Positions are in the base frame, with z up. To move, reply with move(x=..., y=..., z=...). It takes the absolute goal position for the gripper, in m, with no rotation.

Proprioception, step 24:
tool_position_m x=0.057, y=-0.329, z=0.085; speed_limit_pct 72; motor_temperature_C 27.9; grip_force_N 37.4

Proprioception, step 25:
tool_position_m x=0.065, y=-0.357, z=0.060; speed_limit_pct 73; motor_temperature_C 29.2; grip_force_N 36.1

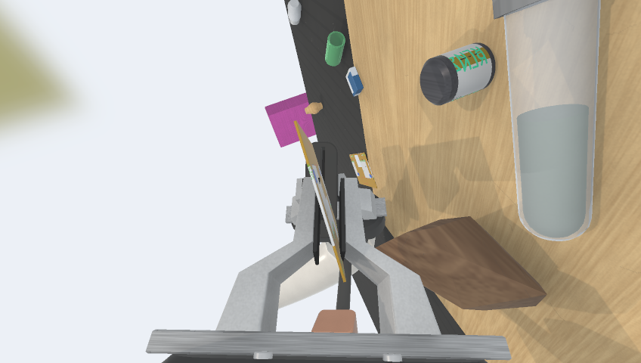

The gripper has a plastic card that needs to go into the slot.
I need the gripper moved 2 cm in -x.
move(x=0.045, y=-0.357, z=0.060)

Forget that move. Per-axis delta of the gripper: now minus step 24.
x=0.008, y=-0.028, z=-0.025

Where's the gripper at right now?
x=0.065, y=-0.357, z=0.060
